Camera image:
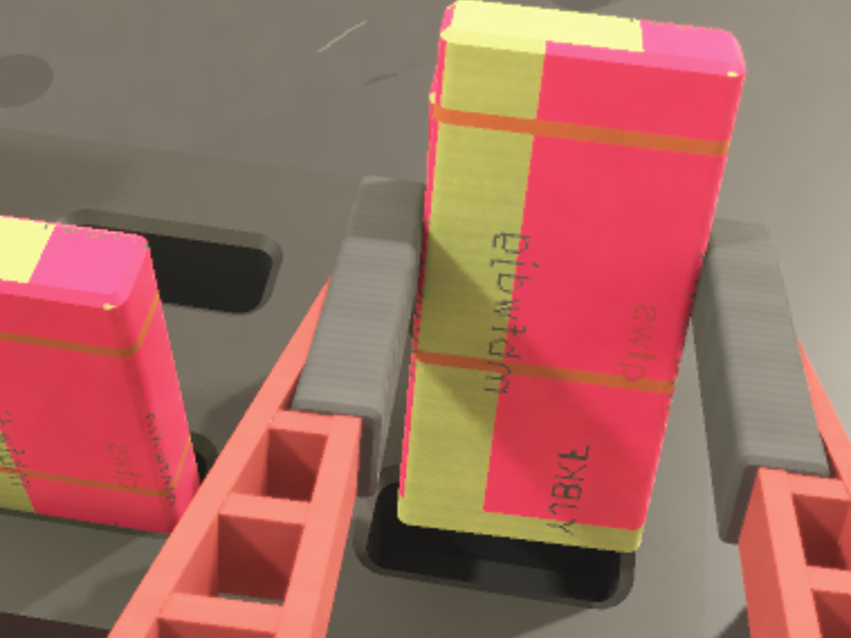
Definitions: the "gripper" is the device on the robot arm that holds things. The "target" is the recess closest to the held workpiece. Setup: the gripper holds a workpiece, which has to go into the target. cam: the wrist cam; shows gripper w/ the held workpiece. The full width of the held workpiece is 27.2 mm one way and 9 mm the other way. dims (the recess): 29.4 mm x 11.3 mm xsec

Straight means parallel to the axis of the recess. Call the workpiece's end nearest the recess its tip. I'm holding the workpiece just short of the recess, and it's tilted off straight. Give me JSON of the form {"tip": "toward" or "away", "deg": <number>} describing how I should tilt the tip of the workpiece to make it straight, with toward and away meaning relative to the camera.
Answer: {"tip": "away", "deg": 18}

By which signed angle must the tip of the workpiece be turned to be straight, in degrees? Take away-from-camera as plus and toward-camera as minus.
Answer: +18°

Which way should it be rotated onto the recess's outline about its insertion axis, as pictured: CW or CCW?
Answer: CW

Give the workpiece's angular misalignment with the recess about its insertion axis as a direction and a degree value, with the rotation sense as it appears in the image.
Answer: anticlockwise 3 deg

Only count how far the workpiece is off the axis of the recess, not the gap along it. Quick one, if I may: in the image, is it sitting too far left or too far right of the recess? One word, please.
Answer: right

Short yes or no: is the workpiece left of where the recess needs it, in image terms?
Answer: No
